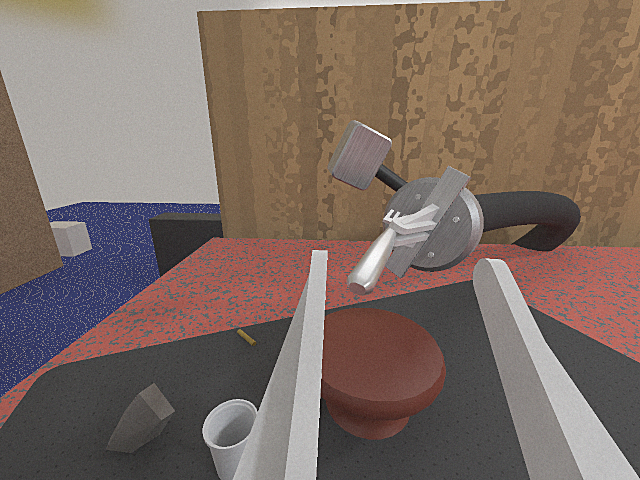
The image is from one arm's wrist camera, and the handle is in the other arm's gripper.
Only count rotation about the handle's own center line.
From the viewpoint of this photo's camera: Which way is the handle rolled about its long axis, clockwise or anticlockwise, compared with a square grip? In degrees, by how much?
Anticlockwise, 10 degrees
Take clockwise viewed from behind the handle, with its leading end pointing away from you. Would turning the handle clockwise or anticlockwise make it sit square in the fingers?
Anticlockwise
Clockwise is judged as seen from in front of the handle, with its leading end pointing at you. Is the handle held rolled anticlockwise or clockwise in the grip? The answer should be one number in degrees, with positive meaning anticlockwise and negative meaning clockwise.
+10
